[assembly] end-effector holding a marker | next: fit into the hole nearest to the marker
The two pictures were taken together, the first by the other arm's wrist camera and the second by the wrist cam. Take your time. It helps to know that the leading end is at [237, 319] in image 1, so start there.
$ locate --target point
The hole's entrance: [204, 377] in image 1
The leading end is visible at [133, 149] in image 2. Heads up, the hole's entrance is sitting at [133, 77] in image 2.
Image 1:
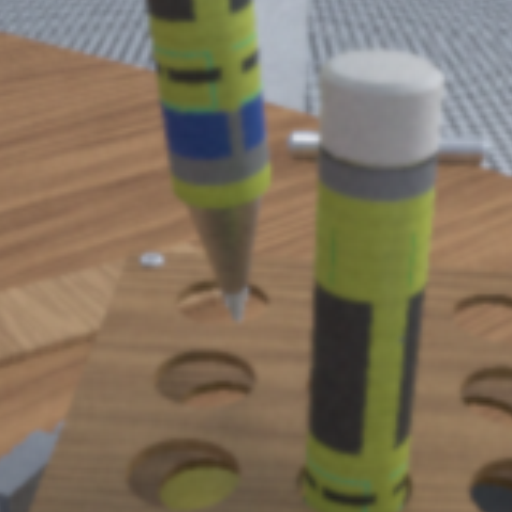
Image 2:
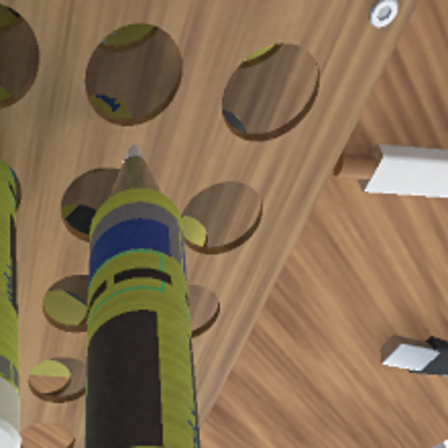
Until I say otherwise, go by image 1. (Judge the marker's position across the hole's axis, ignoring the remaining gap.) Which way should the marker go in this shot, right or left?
It should go left.
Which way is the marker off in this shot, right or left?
It's off to the right.
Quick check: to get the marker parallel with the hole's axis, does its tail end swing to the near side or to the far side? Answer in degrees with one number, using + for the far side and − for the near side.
+5
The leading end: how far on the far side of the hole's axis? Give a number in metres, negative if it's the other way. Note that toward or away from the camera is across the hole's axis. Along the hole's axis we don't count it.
-0.0002
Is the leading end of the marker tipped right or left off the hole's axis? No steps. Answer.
right
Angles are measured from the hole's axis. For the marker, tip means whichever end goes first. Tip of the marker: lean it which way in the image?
Left
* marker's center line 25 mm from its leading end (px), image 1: [222, 190]
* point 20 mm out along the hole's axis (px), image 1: [202, 277]
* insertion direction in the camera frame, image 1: [0.00, 0.83, 0.55]
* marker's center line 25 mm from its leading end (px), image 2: [135, 229]
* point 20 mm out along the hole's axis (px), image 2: [142, 146]
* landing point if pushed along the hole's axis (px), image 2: [128, 109]
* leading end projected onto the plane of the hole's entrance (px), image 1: [237, 377]
